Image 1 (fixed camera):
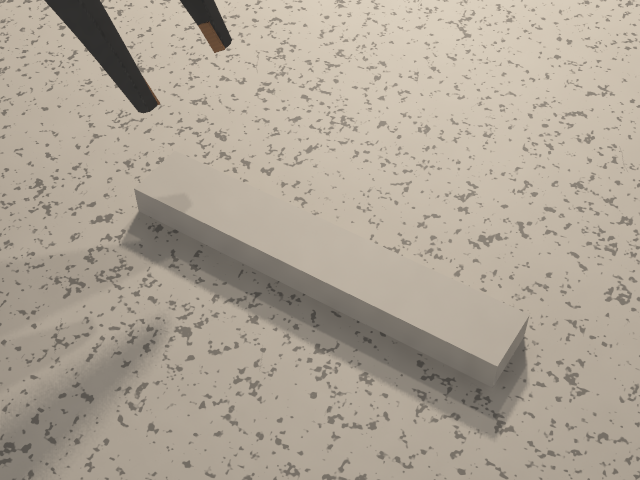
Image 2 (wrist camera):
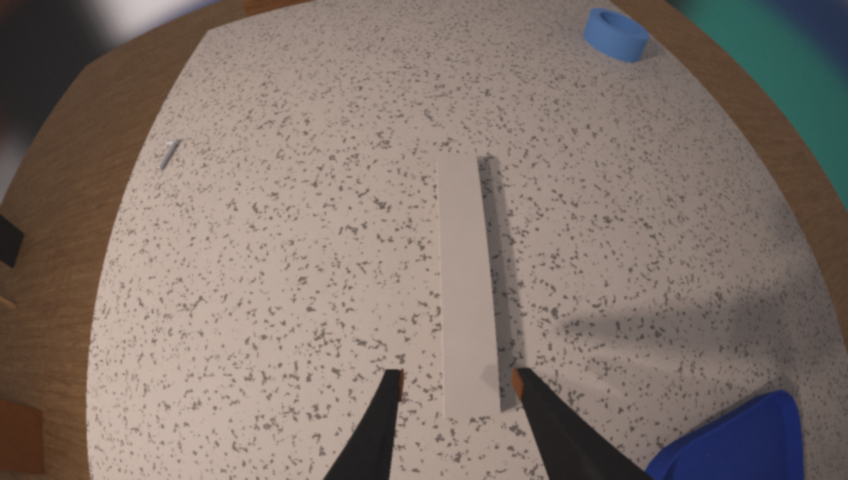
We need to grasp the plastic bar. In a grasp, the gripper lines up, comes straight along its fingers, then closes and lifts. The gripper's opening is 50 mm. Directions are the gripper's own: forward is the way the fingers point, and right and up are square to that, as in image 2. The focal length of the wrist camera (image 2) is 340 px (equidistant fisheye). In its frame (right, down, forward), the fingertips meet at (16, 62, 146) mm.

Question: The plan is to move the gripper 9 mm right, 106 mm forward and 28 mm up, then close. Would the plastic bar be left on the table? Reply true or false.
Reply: false
